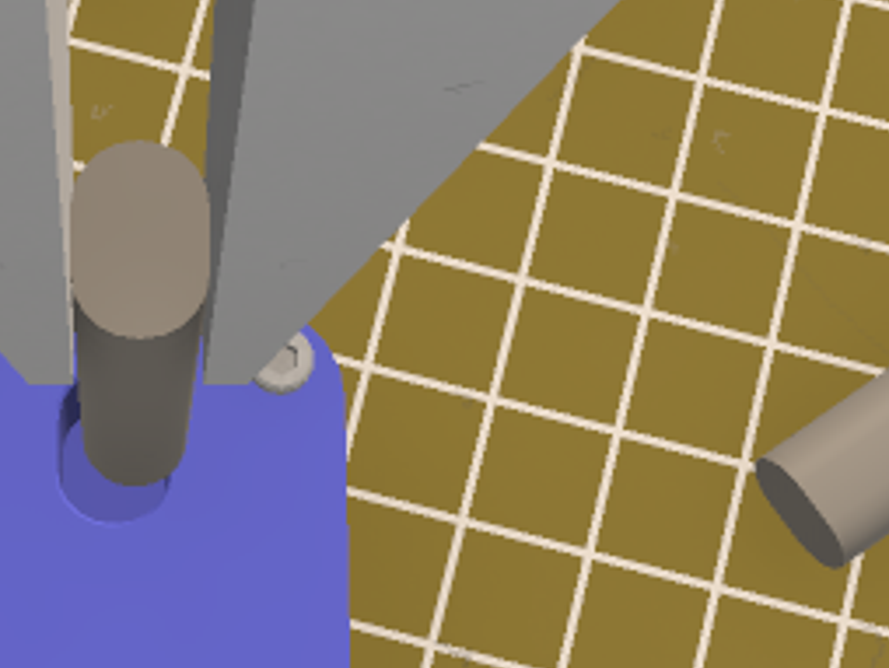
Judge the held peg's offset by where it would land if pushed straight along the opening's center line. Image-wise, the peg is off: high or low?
High

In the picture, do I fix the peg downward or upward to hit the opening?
Fix it downward in the picture.

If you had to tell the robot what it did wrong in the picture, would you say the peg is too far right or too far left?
I'd say it's too far right.
